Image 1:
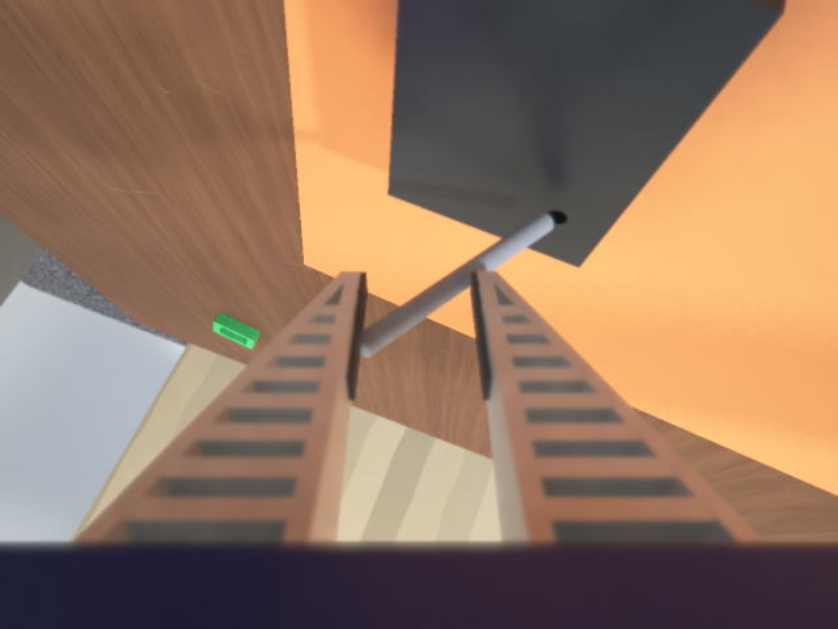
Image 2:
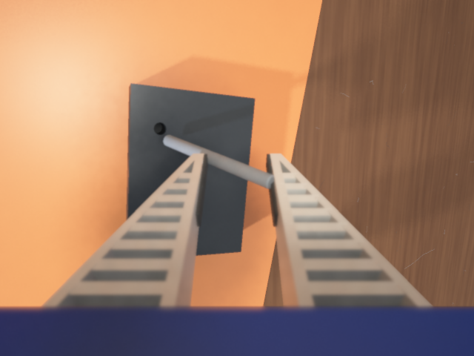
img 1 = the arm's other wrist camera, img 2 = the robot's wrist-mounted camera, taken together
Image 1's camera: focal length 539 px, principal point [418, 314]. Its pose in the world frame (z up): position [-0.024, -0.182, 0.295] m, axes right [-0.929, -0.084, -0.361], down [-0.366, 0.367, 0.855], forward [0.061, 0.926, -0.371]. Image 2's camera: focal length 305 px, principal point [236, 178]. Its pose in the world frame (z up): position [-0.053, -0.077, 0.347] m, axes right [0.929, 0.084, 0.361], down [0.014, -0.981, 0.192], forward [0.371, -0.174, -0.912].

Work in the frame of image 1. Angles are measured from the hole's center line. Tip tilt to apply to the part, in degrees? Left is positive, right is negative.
+27°

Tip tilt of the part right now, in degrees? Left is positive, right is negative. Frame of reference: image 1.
-27°

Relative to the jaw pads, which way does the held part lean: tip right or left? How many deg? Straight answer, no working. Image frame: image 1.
Right, 48°

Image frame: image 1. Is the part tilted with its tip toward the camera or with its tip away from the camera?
It's tilted 13° with its tip away from the camera.

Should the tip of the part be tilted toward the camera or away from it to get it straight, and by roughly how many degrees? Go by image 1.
Toward the camera, 13°

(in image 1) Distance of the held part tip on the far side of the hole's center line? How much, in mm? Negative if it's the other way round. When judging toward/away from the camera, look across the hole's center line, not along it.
-4
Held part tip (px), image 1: [546, 221]
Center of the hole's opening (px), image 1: [556, 217]
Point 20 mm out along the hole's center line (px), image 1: [530, 293]
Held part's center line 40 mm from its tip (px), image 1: [403, 318]
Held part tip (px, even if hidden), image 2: [167, 140]
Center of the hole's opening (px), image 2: [160, 128]
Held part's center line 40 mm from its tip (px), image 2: [246, 172]
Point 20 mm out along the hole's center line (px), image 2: [168, 131]
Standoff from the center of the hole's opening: 5 mm
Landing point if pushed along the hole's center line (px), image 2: [165, 139]
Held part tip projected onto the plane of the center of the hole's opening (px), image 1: [552, 203]
